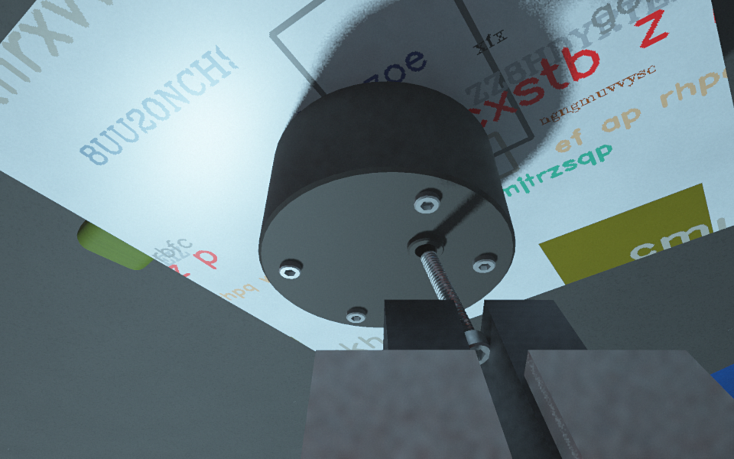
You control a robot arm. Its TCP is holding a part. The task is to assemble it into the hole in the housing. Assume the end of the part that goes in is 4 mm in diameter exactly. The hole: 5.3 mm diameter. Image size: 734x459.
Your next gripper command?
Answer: Swing the part's tail end 12° to the left and 14° away from the viewer, pivoting on its tip. Then slide it straight in.
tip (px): (428, 256)
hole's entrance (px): (425, 251)
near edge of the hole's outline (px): (425, 244)
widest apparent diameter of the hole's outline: 23 px
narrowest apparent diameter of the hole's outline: 14 px
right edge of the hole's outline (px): (437, 250)
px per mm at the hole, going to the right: 4.2
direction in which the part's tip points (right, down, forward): [-0.18, -0.54, 0.82]
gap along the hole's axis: 2.1 mm
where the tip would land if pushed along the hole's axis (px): (427, 250)
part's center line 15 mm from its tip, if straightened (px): (434, 312)
